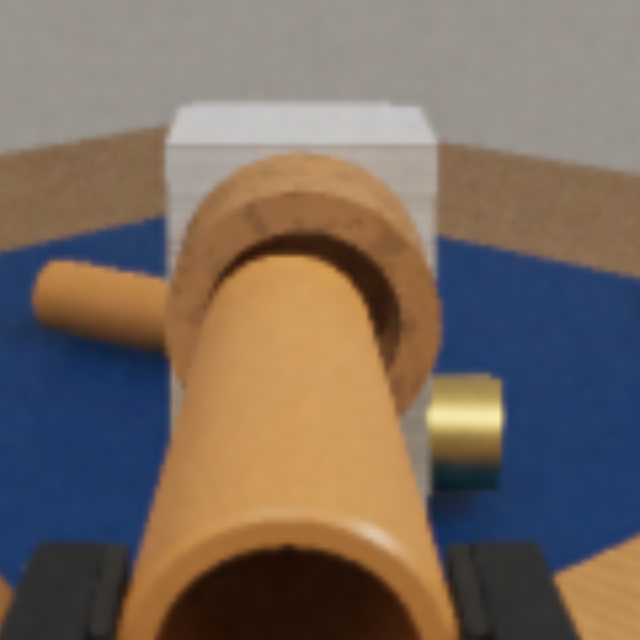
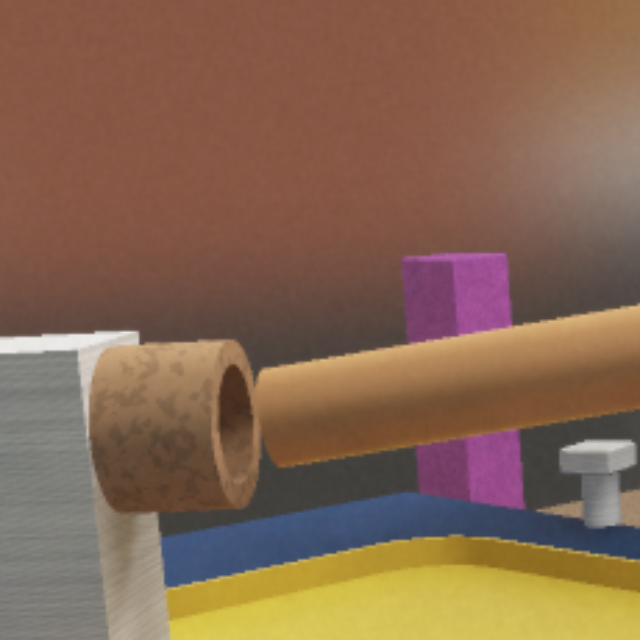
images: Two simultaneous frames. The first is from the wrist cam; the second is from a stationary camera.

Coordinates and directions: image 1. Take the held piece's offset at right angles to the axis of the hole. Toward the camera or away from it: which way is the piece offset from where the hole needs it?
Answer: Toward

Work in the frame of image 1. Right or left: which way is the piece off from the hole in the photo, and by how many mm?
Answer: Left, 2.5 mm

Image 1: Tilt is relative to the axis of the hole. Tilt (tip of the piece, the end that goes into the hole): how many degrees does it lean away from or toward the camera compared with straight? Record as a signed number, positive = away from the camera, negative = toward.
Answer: 7°
